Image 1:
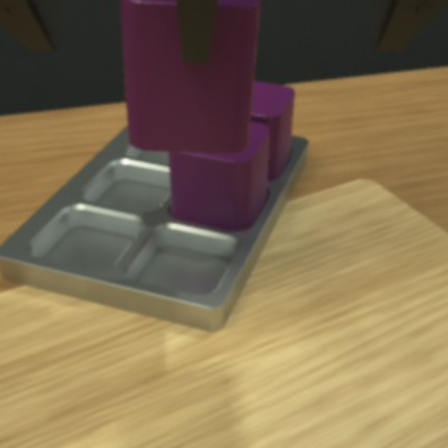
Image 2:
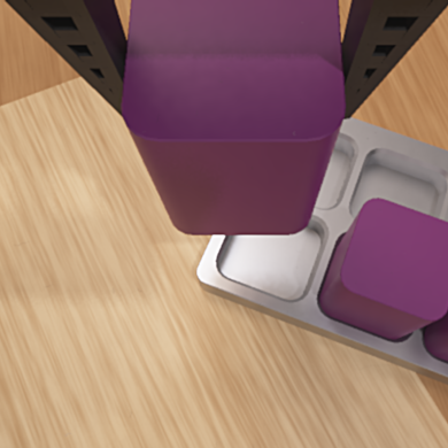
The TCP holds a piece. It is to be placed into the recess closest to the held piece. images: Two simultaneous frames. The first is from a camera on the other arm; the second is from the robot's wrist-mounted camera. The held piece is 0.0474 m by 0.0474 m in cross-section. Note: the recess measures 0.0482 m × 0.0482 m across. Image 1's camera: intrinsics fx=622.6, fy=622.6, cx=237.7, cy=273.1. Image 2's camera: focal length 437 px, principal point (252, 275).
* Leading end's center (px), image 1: (189, 123)
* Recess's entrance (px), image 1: (183, 256)
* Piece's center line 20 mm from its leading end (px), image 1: (190, 76)
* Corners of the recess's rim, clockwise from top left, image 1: (160, 222), (241, 240), (210, 295), (120, 274)
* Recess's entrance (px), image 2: (273, 246)
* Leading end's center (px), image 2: (240, 170)
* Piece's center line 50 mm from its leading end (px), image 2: (235, 64)
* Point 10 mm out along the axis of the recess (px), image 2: (274, 239)
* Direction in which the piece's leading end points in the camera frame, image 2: [0.00, 0.26, 0.96]
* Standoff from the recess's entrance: 85 mm
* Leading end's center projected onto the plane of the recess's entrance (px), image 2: (238, 256)
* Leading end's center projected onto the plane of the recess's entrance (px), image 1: (194, 279)
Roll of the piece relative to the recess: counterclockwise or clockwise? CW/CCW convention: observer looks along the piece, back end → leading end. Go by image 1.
Counterclockwise
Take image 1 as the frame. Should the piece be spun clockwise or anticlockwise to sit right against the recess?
clockwise
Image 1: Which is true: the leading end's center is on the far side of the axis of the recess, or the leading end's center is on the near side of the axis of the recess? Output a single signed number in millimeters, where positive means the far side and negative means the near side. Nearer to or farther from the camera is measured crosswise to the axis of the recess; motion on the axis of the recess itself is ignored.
-19
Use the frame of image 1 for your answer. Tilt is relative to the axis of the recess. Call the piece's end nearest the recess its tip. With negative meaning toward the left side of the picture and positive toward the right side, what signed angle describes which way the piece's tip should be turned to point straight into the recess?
+2°
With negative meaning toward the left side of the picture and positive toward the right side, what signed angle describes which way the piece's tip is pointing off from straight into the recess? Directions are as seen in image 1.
-2°
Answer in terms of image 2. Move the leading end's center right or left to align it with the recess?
Right
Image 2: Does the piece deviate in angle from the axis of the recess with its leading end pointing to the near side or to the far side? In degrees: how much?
Far side, 3°
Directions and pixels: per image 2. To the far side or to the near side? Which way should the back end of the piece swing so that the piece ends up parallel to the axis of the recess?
Far side
